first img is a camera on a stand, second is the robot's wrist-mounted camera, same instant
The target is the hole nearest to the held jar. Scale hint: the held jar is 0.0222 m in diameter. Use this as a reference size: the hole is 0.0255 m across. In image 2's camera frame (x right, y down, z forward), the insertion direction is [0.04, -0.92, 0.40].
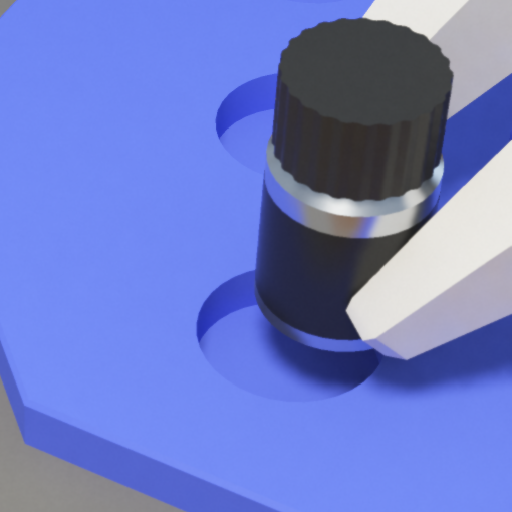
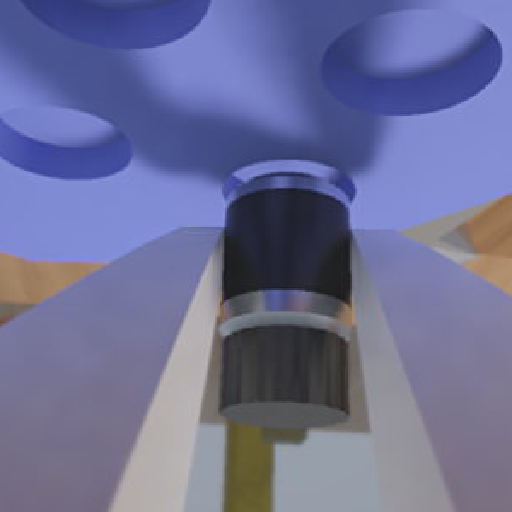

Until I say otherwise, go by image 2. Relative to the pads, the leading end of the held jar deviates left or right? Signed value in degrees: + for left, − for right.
0.0
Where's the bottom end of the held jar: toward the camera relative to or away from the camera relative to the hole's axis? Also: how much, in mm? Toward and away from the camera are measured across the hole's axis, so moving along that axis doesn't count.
Toward, 6 mm
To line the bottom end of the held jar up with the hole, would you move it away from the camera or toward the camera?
Away
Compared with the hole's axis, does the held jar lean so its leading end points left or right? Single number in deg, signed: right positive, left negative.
0.0
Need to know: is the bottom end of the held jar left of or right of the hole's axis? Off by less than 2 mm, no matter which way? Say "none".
none
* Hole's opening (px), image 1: (290, 332)
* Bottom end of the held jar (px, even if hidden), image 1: (336, 302)
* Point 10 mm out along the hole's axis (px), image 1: (296, 278)
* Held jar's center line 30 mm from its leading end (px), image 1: (357, 131)
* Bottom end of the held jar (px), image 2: (287, 195)
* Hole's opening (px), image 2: (288, 193)
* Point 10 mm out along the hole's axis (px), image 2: (287, 241)
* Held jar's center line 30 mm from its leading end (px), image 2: (284, 356)
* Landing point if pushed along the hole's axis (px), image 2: (287, 177)
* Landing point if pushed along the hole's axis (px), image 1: (333, 321)
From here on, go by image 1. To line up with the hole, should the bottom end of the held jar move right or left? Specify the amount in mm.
Left, 6 mm
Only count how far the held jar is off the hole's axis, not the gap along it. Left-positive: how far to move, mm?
6 mm
